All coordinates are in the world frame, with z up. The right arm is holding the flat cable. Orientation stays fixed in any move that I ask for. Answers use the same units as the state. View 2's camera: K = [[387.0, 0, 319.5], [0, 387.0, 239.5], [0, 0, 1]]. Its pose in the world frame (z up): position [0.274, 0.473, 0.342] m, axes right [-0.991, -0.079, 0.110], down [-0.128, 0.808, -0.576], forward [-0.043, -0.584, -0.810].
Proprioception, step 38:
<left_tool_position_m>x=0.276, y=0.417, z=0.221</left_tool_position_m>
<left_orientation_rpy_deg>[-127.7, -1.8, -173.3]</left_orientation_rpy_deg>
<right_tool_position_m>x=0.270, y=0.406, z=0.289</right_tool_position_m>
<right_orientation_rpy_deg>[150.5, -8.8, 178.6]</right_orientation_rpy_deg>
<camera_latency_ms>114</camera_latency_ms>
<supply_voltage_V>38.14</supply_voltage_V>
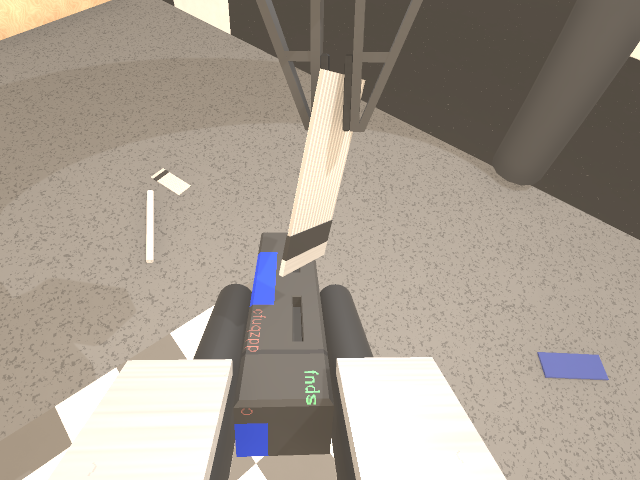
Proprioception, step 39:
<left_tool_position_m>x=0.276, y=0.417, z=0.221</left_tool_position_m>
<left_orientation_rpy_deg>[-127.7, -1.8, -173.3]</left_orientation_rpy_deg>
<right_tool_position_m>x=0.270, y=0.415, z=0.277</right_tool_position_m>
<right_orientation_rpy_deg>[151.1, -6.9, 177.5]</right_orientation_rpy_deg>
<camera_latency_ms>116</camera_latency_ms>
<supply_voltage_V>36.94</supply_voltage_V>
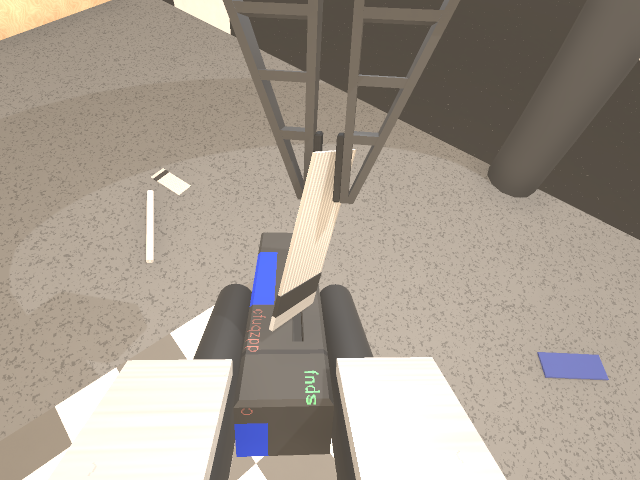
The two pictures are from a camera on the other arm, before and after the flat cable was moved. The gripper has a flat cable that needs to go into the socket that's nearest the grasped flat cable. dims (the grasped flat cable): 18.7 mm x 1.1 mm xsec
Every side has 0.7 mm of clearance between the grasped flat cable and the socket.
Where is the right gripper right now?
x=0.270, y=0.415, z=0.277
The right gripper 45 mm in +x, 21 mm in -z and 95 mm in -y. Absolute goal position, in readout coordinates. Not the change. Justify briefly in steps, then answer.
Now at x=0.270, y=0.415, z=0.277
Move by x=0.045, y=-0.095, z=-0.021
x: 0.270 + 0.045 = 0.315
y: 0.415 - 0.095 = 0.320
z: 0.277 - 0.021 = 0.256
Answer: x=0.315, y=0.320, z=0.256
